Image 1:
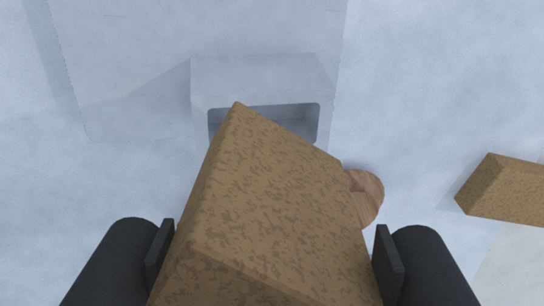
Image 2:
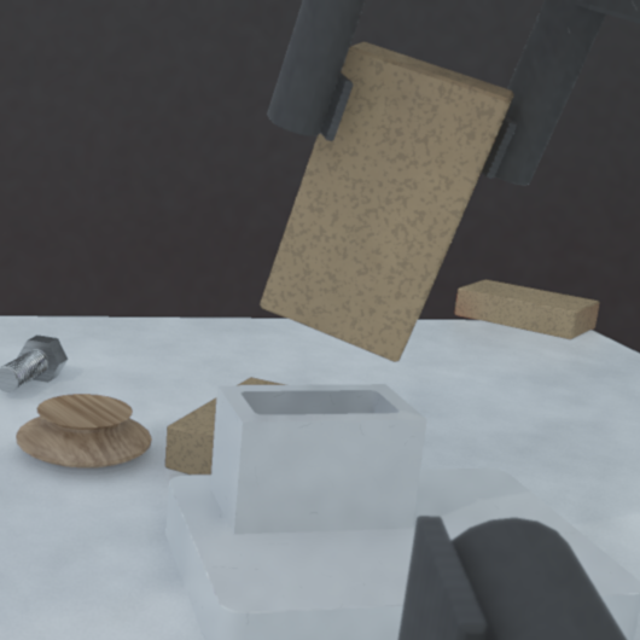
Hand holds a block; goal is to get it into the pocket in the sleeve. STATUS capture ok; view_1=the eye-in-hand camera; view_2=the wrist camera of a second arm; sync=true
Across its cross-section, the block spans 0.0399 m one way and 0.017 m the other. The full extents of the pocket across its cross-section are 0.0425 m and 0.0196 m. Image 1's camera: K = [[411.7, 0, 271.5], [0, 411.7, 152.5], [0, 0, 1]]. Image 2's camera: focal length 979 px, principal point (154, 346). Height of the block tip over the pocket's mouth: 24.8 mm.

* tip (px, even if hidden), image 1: (276, 151)
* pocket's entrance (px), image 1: (264, 127)
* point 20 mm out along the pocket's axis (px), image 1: (272, 159)
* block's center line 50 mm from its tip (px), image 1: (274, 247)
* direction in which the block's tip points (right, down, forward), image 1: [0.02, -0.42, 0.91]
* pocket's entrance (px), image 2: (318, 402)
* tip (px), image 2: (333, 325)
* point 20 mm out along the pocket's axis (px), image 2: (325, 335)
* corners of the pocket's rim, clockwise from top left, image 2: (238, 391), (375, 389), (402, 413), (256, 415)
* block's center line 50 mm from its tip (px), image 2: (400, 153)
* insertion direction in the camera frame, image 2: [-0.05, 0.96, 0.29]
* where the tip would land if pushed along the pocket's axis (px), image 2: (324, 410)
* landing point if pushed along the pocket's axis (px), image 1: (265, 112)
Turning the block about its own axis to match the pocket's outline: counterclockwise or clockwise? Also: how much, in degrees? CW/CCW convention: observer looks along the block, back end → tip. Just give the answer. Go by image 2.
counterclockwise, 31°
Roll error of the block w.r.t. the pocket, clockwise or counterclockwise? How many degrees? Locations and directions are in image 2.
clockwise, 31°
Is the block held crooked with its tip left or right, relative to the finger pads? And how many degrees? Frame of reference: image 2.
0°
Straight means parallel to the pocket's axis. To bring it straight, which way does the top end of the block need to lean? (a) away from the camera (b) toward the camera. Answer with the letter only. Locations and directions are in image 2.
a
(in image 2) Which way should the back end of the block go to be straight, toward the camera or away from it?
Away from the camera, by 8°.
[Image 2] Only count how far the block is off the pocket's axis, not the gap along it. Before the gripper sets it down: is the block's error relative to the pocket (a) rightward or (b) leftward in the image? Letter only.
a
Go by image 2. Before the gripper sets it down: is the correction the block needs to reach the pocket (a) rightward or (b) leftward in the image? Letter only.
b
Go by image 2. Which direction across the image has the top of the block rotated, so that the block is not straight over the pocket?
Right
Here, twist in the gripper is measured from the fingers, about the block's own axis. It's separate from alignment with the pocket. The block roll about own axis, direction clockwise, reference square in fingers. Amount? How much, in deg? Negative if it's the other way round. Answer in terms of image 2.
+30
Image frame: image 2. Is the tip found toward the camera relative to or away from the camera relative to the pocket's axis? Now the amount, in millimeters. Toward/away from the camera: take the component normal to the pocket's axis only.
toward, 6.6 mm
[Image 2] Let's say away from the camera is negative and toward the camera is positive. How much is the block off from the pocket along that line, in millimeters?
+6.6 mm
